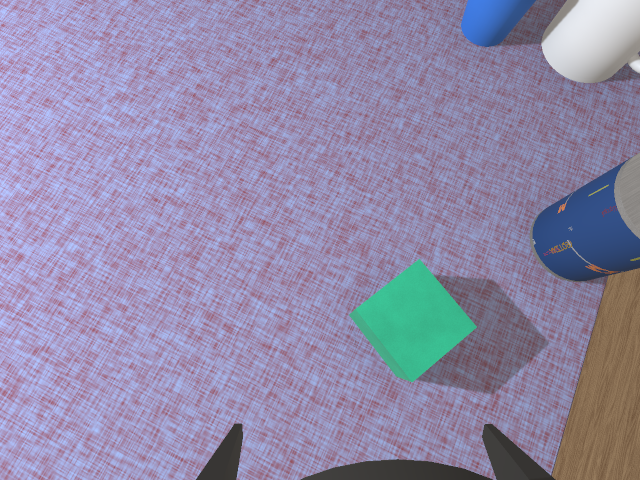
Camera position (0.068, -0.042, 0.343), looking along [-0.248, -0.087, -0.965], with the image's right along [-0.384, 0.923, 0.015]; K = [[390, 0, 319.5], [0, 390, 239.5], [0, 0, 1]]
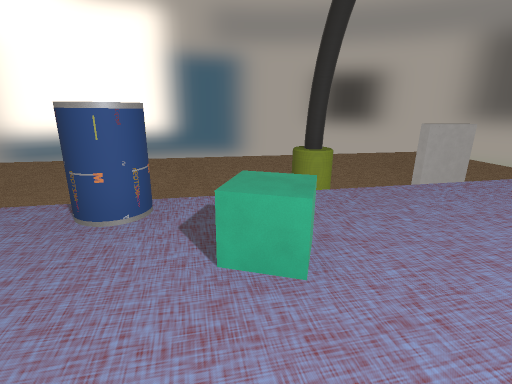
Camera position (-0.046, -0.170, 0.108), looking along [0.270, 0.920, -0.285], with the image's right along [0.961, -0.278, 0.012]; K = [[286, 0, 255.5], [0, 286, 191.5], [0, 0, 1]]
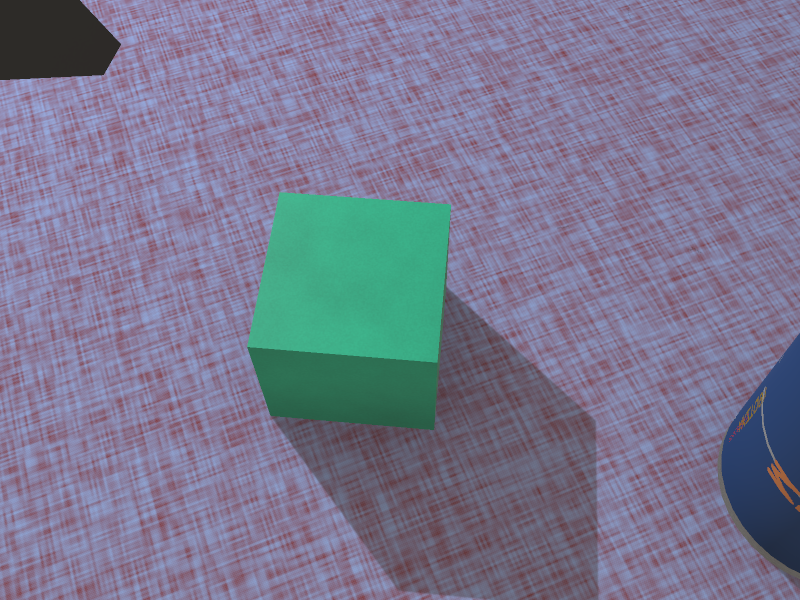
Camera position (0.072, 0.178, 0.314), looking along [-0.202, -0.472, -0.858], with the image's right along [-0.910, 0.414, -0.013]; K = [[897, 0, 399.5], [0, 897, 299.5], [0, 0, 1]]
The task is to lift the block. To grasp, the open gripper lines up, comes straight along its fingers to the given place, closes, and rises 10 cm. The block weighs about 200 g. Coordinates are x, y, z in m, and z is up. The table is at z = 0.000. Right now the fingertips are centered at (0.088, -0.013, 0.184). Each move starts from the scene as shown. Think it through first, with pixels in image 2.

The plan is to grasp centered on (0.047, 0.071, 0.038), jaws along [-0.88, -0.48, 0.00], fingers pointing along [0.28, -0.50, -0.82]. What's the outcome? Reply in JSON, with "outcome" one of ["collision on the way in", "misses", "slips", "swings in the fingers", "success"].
Open fingertips: (243, 194) and (307, 177)
Their height above the table: 0.038 m
Way in: a finger hits the block at (239, 178).
Answer: {"outcome": "collision on the way in"}

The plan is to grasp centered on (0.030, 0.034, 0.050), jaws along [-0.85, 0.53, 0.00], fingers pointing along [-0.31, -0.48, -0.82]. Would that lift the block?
Open fingertips: (223, 178) and (335, 188)
Their height above the table: 0.050 m
Way in: clear.
The fingers overlap it by 0.009 m from their tips.
Width at the pads: 0.062 m
Once gripped, the pads press on it head-on.
Weight: about 200 g
Center of mass: (270, 218)
The pads can hold that.
Answer: Yes.

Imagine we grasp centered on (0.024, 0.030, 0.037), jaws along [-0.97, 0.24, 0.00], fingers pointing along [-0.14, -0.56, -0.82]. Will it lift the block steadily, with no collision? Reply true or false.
Open fingertips: (211, 201) and (326, 201)
Their height above the table: 0.037 m
Way in: clear.
The fingers overlap it by 0.025 m from their tips.
Width at the pads: 0.066 m
Once gripped, the pads press on it about 5° from head-on.
Weight: about 200 g
Center of mass: (270, 218)
The pads can hold that.
Answer: true
